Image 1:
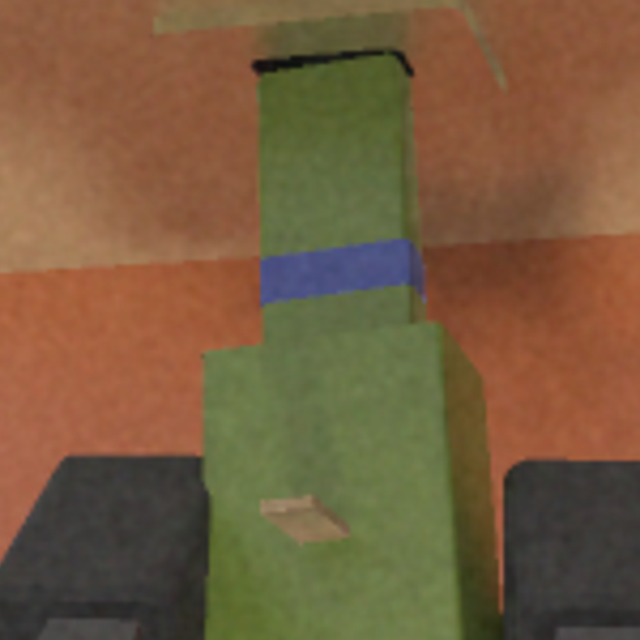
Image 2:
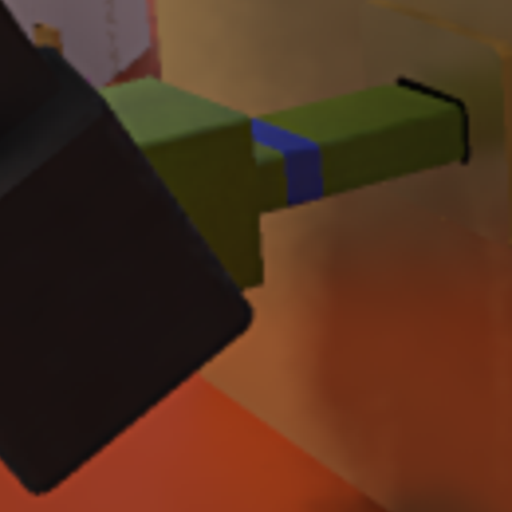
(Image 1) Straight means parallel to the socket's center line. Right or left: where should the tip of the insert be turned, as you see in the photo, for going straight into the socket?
right

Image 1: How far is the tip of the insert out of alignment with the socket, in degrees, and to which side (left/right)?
4 degrees, left

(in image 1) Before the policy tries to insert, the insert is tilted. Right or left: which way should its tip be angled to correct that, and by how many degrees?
Right, 4 degrees
